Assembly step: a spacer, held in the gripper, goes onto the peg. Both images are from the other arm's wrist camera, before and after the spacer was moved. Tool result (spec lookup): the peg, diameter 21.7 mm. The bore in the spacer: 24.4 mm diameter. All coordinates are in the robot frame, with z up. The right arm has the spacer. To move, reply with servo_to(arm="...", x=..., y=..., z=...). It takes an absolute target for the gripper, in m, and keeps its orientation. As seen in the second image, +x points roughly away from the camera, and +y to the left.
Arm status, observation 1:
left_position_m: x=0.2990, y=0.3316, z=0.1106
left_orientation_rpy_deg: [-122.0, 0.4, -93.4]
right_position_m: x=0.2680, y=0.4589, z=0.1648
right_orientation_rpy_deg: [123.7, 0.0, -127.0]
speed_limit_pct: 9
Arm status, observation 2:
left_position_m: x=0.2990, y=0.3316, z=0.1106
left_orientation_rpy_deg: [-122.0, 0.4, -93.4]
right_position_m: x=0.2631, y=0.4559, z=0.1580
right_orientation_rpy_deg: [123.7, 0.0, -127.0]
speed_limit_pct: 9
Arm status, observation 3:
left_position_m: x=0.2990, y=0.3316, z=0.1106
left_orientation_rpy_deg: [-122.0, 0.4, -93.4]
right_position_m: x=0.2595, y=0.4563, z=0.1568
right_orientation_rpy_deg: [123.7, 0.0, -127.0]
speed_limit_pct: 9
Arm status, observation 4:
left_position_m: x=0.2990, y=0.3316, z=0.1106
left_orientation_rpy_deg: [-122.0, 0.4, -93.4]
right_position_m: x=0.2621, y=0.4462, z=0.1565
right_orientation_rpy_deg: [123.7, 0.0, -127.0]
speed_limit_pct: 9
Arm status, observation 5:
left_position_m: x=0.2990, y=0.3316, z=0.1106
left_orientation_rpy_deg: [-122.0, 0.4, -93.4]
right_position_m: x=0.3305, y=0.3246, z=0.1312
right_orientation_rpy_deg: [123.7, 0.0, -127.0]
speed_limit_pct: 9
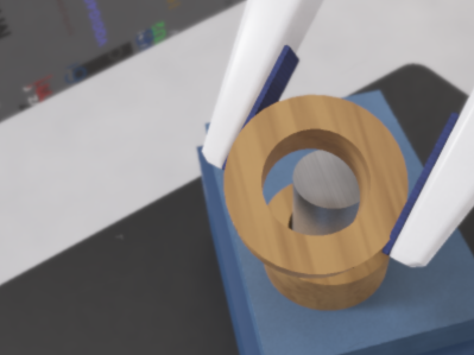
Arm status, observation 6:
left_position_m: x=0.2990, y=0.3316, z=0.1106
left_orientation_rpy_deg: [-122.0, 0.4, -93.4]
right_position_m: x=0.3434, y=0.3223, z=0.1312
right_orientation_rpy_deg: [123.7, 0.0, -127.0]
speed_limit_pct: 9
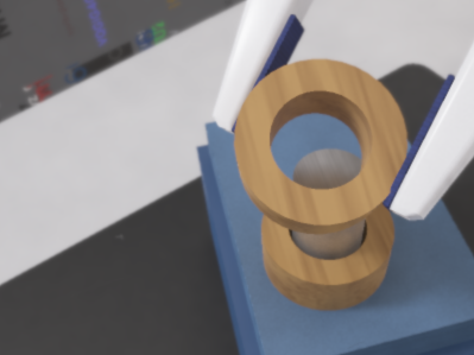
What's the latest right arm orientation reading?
[123.7, 0.0, -127.0]
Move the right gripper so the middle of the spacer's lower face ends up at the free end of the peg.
servo_to(arm="right", x=0.3441, y=0.3174, z=0.1219)
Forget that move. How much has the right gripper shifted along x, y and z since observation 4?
x=0.0813, y=-0.1239, z=-0.0253
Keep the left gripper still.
servo_to(arm="left", x=0.2990, y=0.3316, z=0.1106)
